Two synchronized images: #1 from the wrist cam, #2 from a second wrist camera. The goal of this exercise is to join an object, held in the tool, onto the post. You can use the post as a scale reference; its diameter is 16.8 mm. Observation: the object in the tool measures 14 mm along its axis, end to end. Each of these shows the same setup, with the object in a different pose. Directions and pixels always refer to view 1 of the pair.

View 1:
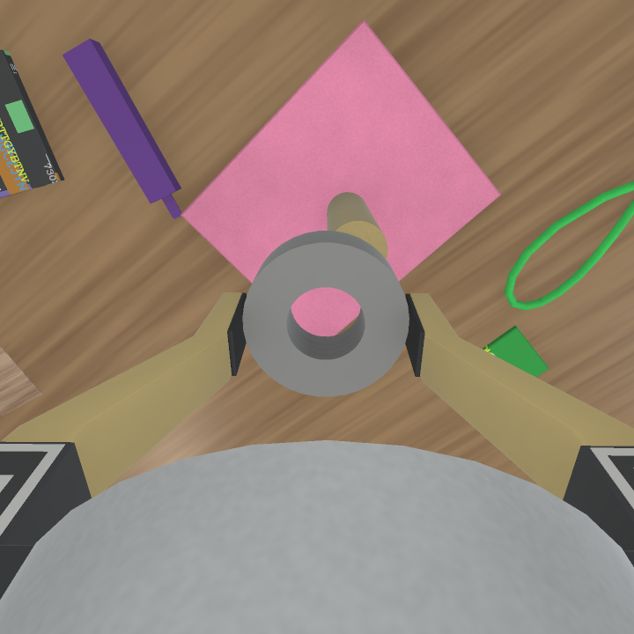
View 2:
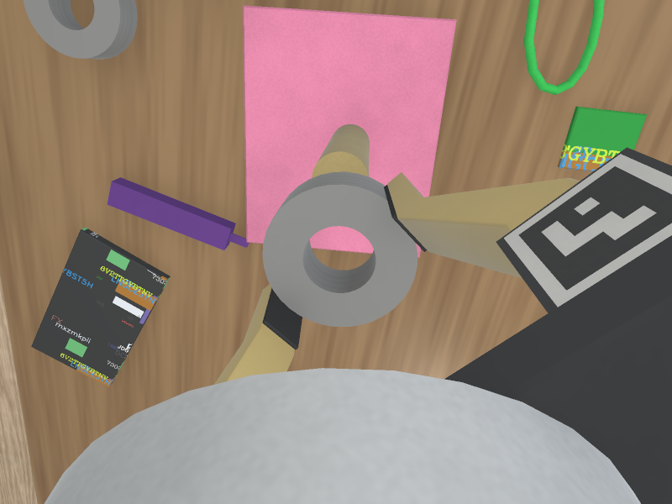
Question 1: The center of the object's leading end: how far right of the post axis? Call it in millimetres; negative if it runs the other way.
-10.3
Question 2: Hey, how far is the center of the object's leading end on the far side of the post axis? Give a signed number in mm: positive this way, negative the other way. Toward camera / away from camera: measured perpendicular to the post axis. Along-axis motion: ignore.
10.6
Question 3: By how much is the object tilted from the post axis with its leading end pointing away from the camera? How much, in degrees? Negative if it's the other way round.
0

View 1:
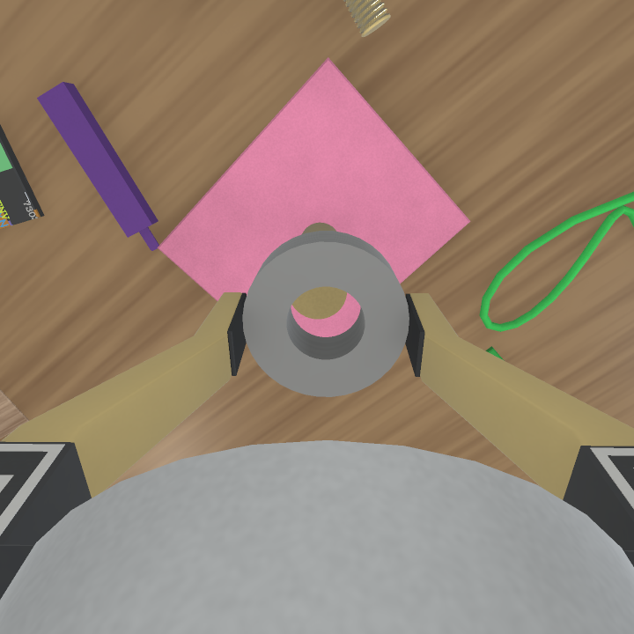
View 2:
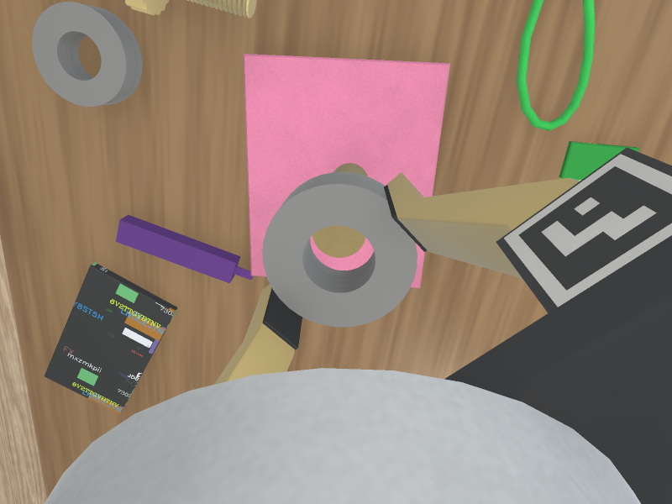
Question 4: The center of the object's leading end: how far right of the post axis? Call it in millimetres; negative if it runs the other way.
2.3
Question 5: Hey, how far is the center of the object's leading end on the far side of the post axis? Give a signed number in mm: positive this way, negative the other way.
0.2
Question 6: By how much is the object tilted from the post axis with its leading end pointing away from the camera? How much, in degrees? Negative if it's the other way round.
1
